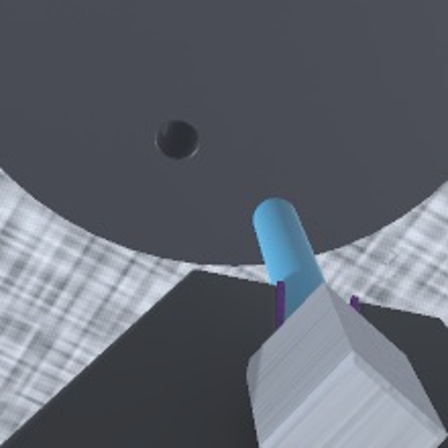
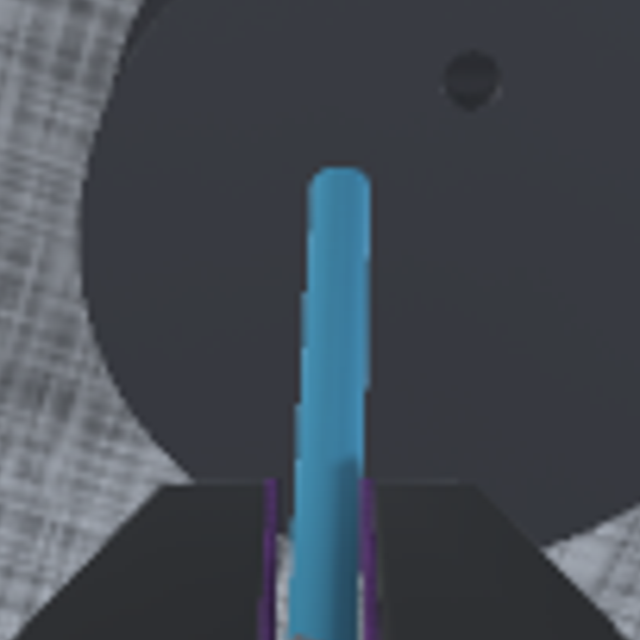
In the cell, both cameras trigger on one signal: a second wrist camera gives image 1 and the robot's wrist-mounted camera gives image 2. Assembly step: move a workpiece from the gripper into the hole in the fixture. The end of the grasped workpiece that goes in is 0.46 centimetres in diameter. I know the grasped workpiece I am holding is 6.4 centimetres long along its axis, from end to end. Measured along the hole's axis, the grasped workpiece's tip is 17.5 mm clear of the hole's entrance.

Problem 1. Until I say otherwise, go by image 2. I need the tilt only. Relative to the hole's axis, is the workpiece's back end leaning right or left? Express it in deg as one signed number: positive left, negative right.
5

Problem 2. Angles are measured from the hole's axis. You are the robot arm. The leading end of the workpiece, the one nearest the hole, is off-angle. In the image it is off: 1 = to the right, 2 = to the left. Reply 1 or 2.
1

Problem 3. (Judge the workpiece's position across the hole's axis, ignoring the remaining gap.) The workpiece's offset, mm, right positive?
-11.6 mm

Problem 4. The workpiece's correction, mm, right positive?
11.6 mm

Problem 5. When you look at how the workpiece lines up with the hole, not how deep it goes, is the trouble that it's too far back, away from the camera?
Yes

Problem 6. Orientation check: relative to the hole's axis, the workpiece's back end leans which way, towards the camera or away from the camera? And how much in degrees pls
19° away

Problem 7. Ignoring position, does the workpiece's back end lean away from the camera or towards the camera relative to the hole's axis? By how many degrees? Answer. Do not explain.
19° away
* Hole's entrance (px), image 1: [177, 140]
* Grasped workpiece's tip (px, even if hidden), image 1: [275, 218]
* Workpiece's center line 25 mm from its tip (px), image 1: [297, 280]
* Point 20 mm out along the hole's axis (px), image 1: [161, 232]
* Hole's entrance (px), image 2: [471, 81]
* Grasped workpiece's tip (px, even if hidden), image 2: [341, 186]
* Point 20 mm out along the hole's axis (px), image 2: [490, 162]
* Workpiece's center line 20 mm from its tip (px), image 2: [333, 369]
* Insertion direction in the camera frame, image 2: [0.00, -0.53, 0.85]
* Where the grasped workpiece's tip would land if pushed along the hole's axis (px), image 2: [339, 114]
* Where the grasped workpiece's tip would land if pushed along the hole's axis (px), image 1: [279, 139]

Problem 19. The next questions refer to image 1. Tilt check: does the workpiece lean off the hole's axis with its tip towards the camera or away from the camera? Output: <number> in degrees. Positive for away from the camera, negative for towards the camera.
19

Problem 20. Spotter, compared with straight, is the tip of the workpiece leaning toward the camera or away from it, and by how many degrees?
Away from the camera, 19°
